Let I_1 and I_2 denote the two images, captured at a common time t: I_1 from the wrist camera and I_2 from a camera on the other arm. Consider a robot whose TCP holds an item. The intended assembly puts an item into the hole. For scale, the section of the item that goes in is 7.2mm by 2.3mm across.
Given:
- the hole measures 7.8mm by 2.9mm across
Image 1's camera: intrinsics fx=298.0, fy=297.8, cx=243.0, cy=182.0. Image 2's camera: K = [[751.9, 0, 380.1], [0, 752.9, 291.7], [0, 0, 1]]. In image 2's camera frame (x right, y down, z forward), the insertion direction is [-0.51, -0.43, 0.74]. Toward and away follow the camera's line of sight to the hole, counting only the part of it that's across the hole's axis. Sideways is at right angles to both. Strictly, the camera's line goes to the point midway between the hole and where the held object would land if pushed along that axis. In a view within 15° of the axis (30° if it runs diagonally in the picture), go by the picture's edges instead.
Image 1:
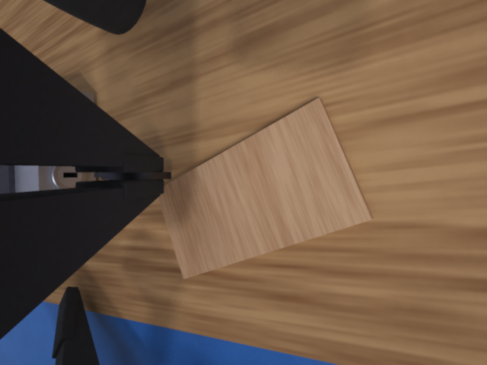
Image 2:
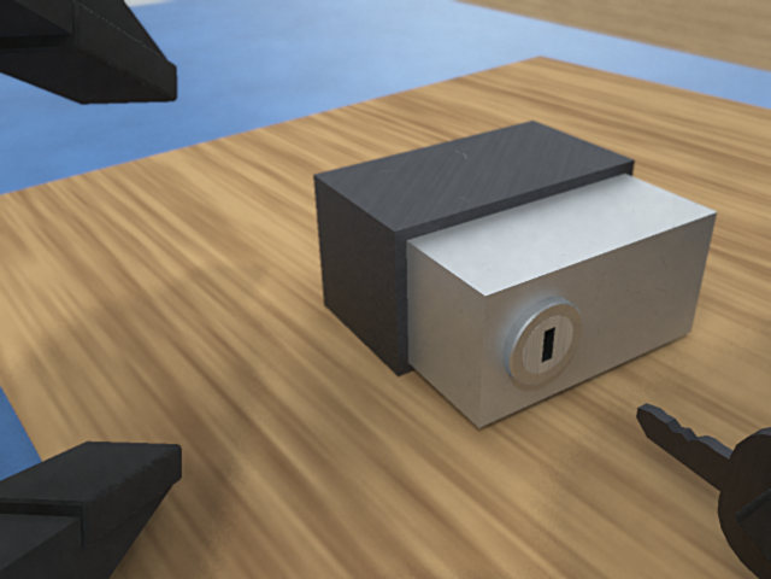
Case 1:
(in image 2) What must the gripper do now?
It's lined up and straight, so push it straight in.
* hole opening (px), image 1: (70, 175)
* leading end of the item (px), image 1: (96, 175)
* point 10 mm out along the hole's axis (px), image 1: (80, 175)
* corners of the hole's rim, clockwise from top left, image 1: (63, 172), (77, 172), (77, 177), (63, 177)
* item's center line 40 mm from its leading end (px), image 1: (149, 175)
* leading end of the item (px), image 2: (641, 410)
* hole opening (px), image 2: (548, 344)
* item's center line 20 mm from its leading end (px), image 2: (739, 479)
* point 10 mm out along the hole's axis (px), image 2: (583, 370)
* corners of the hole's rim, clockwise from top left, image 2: (544, 330), (555, 326), (552, 358), (541, 363)
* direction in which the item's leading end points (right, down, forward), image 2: [-0.51, -0.43, 0.74]
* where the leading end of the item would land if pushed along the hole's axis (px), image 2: (548, 344)
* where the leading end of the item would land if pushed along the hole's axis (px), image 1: (70, 174)
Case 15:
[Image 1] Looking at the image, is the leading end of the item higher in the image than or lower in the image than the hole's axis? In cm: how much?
higher, 0.02 cm
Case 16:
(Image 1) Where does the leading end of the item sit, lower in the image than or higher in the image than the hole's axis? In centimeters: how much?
higher, 0.02 cm
